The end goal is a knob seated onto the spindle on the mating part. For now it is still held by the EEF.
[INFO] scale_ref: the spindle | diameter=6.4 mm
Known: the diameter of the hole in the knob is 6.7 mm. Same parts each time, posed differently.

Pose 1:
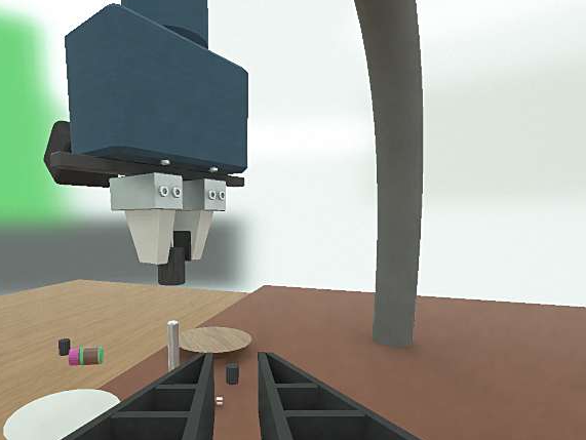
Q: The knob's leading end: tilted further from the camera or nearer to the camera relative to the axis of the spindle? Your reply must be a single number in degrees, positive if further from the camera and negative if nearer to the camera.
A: 0
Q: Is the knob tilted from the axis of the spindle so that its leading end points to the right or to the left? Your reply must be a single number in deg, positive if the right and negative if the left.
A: 0
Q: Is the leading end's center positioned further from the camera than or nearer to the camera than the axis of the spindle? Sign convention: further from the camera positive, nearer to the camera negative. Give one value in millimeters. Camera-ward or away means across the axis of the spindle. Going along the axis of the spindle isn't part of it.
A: 0.0
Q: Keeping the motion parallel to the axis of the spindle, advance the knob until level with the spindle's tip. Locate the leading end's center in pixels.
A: (172,321)

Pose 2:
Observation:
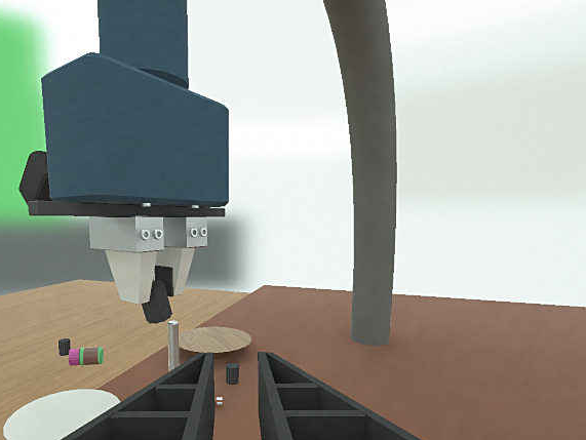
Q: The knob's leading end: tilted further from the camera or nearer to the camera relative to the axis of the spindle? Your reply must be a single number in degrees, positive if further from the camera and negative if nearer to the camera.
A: +11
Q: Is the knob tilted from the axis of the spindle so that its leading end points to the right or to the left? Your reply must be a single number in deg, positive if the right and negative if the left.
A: +12
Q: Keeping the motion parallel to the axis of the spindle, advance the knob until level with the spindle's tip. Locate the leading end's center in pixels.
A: (159,322)

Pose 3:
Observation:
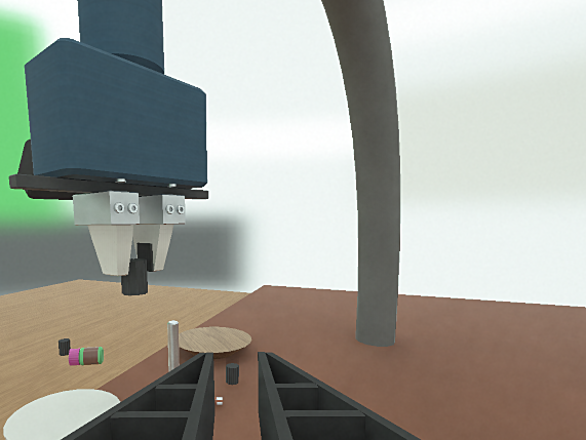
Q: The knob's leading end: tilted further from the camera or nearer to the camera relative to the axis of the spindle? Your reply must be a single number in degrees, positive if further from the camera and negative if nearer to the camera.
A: 0
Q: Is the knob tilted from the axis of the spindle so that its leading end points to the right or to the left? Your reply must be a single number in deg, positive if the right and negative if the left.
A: 0
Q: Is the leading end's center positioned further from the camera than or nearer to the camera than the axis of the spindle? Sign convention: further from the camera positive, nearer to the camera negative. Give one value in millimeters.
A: +14.3
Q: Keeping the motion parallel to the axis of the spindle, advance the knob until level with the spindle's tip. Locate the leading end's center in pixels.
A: (135,317)

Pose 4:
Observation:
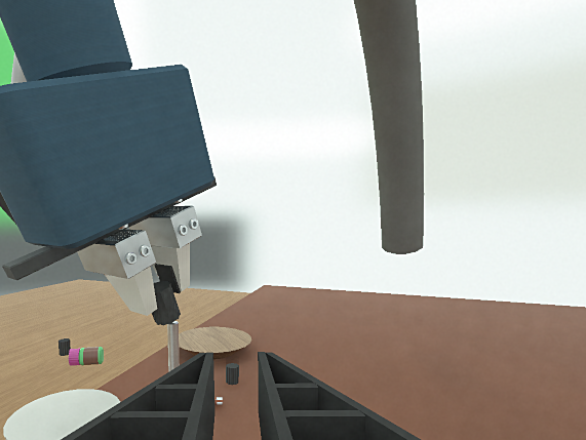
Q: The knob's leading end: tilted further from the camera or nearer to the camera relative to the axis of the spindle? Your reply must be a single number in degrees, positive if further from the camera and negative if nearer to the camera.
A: +14
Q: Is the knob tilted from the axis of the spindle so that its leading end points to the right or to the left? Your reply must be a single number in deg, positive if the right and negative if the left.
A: +15
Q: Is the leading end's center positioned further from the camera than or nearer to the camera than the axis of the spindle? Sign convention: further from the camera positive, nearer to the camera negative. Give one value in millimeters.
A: -2.6
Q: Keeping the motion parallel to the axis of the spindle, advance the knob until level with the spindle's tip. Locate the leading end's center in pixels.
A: (167,323)

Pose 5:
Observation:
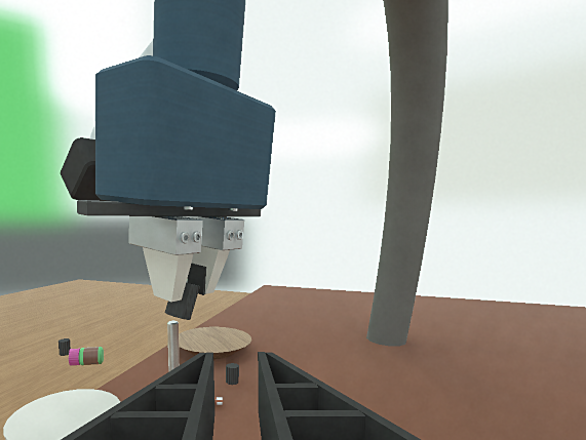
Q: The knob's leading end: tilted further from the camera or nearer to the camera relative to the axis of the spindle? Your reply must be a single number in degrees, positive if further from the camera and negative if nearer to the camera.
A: -9
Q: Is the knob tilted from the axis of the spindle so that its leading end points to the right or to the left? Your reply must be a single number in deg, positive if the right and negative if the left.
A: -18
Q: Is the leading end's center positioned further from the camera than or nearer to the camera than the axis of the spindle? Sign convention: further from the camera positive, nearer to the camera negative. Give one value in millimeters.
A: -2.7
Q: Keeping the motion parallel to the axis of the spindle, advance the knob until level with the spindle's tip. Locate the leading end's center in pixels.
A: (177,322)

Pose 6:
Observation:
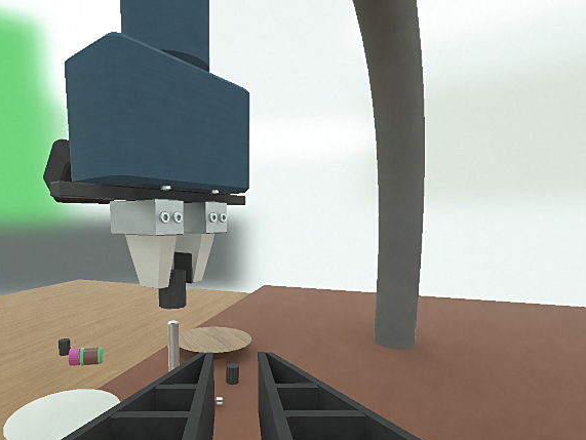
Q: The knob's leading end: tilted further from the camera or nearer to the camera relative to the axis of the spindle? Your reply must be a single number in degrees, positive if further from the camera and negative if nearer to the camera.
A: 0
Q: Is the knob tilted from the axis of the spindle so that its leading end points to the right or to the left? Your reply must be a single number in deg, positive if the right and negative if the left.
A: 0
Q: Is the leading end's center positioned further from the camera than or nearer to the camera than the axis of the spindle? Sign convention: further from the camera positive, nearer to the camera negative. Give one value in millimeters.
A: -4.0
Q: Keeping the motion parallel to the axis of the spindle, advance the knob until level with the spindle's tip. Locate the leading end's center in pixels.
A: (173,323)

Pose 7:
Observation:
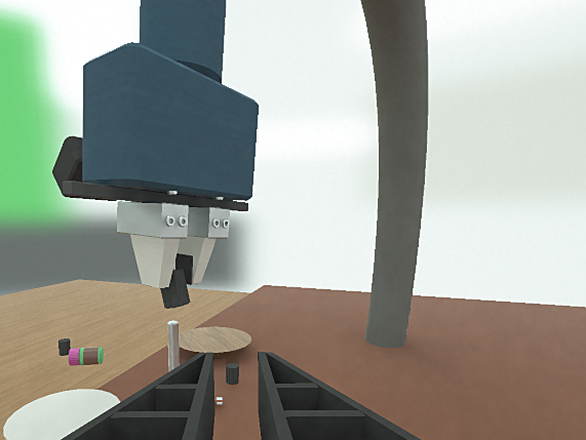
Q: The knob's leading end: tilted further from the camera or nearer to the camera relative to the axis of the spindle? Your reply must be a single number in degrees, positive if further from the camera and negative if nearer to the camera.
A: -4
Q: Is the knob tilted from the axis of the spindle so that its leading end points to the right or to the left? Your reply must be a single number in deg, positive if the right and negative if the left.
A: +11
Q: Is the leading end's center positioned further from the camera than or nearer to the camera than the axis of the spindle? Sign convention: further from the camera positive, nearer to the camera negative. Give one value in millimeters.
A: +2.4
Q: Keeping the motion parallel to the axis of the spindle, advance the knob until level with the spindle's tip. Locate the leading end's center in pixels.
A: (177,320)

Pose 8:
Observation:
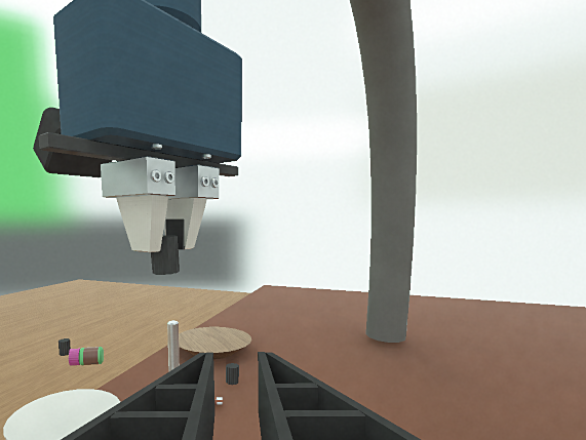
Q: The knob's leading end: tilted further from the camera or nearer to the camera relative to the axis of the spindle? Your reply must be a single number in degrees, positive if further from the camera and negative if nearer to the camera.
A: +2
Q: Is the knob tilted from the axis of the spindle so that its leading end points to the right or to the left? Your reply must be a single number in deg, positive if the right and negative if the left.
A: +3
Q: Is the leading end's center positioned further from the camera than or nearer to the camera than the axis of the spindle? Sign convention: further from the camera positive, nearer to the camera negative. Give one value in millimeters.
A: -1.4
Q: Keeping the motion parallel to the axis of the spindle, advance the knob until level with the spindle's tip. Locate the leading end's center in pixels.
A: (167,322)
